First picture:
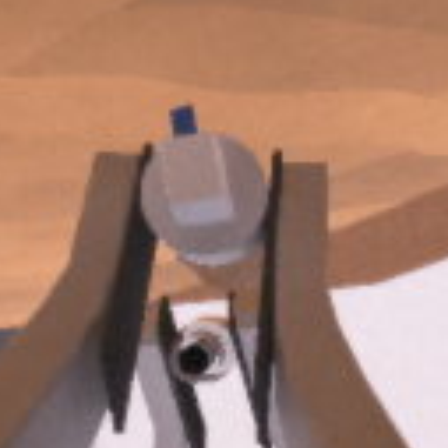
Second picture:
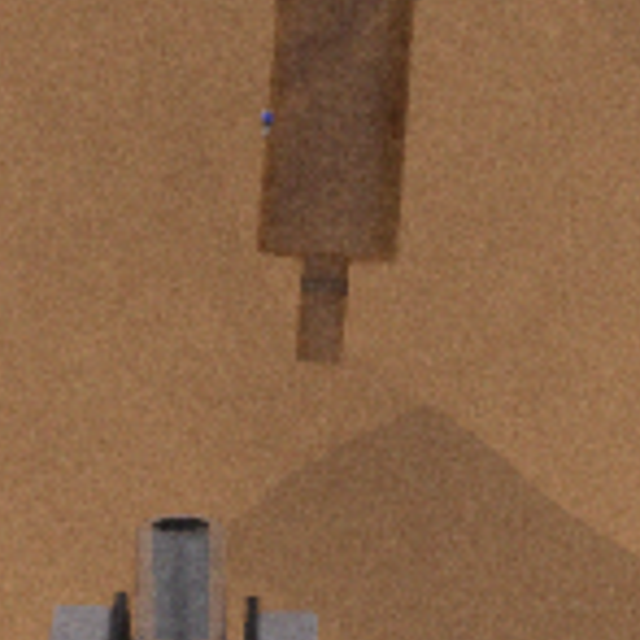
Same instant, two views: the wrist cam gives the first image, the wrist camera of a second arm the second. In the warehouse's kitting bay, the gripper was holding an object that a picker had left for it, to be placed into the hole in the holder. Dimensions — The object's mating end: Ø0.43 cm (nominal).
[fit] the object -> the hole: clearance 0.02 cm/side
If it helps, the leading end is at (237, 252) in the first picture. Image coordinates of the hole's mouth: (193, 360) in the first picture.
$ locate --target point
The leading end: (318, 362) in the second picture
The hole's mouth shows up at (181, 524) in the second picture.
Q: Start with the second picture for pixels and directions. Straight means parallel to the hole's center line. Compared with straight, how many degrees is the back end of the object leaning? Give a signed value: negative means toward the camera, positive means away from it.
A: +7.8°
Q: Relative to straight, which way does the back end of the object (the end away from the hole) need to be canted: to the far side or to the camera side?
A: Camera side
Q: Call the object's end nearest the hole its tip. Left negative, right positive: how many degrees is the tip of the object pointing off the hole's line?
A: -4.1°
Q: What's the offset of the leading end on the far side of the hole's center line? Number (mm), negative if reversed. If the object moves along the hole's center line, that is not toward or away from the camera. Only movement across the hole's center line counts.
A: +14.8
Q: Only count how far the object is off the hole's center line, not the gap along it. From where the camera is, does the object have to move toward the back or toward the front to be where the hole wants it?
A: front
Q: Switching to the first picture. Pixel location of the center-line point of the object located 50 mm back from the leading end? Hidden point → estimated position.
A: (204, 194)
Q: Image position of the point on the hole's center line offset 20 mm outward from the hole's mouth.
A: (172, 377)
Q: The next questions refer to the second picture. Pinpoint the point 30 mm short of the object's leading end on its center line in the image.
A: (342, 41)
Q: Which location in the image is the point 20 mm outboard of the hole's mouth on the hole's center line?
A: (180, 284)
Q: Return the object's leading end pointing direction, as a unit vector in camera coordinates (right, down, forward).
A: [-0.08, 0.99, -0.12]
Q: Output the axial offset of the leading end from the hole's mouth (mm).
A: 11.6 mm
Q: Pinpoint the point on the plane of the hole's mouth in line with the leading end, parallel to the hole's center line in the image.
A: (317, 485)
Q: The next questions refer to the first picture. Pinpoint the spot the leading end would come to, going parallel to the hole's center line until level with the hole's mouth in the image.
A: (245, 249)
